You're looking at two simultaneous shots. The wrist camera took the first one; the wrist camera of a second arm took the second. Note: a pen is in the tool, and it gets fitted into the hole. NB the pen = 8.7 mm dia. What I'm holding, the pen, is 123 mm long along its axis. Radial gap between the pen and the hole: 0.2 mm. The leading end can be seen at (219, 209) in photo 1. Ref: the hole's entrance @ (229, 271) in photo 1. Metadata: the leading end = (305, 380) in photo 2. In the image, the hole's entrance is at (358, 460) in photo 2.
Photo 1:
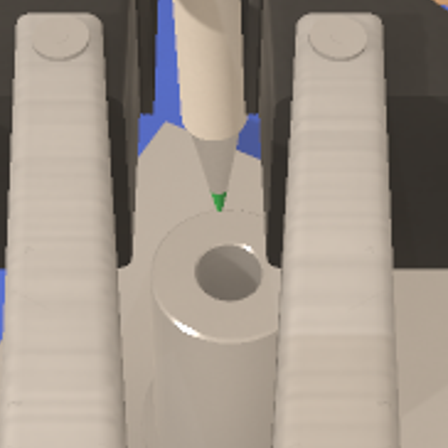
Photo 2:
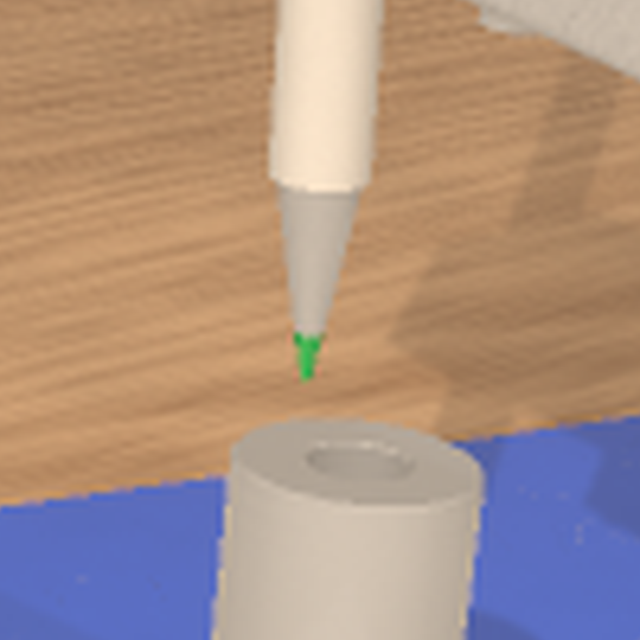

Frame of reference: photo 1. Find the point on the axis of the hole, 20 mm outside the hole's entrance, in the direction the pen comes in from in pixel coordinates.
(231, 172)

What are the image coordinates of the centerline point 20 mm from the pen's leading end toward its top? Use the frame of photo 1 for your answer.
(214, 107)

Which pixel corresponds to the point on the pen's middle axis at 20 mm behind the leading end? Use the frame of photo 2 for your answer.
(320, 158)

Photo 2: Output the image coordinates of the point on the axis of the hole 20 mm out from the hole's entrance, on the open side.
(383, 238)

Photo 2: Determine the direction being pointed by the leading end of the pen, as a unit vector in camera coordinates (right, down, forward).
[-0.04, 0.94, 0.34]

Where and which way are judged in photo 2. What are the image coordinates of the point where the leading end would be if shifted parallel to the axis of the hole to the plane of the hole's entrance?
(299, 441)

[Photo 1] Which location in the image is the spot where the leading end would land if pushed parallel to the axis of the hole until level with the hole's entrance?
(219, 235)

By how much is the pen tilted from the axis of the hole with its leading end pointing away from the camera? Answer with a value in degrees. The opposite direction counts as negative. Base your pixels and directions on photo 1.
0

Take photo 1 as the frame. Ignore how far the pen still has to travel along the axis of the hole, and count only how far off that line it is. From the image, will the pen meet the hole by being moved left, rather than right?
No

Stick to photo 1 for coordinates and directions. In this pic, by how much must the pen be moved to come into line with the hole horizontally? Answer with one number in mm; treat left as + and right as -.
-1 mm

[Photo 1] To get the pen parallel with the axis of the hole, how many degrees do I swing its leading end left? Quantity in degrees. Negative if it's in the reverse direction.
3

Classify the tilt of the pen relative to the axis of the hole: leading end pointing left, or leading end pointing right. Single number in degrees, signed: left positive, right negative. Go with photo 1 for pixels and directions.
-3

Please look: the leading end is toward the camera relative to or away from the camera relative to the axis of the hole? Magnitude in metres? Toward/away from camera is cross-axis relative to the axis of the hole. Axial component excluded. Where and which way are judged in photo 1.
away, 0.006 m

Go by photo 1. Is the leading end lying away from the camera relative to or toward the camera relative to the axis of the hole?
away
